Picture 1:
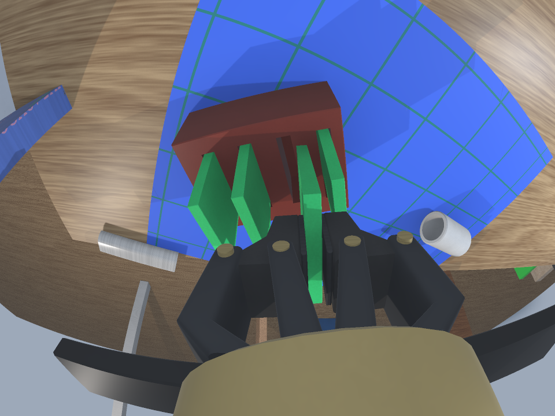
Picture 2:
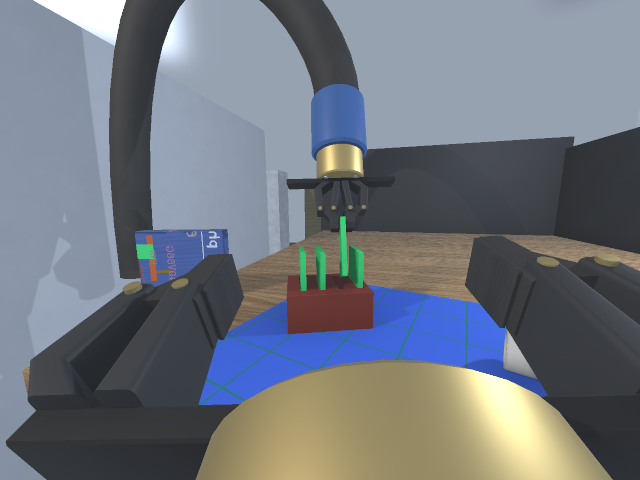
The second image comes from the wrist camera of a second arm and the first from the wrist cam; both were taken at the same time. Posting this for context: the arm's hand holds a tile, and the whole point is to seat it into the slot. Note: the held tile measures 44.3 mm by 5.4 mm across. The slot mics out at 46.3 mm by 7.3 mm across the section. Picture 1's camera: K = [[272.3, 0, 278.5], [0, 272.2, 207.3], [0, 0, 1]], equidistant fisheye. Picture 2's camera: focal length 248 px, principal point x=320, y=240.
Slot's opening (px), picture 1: x=291, y=172
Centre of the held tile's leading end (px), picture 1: x=304, y=185
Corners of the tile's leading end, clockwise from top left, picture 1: x=296, y=145, x=306, y=144, x=310, y=221, x=301, y=222
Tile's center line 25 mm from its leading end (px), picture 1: x=307, y=206
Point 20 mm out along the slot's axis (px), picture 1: x=294, y=197
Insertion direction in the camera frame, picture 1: [-0.02, -0.71, 0.71]
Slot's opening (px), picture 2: x=338, y=281
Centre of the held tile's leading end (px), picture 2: x=343, y=276
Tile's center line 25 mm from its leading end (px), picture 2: x=342, y=254
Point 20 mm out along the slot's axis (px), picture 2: x=338, y=264
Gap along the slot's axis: 0.75 cm
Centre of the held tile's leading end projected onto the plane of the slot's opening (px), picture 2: x=343, y=283
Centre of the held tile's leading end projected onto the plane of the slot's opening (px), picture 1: x=302, y=177

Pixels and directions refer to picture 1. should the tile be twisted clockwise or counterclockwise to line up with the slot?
counterclockwise

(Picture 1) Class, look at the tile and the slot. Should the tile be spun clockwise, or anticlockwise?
anticlockwise

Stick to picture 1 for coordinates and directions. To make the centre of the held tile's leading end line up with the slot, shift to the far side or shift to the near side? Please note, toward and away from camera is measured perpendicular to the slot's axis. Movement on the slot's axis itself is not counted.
Near side

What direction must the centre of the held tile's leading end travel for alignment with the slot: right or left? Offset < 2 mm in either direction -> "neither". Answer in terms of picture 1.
Left

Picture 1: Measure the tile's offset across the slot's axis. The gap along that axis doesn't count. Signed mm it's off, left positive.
-5.7 mm

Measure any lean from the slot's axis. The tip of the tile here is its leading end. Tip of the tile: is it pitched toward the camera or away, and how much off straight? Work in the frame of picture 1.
Away, 19°

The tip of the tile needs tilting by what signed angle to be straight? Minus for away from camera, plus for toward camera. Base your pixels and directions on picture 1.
+19°

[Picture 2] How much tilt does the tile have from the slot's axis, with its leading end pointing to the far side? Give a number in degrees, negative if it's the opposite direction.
-19
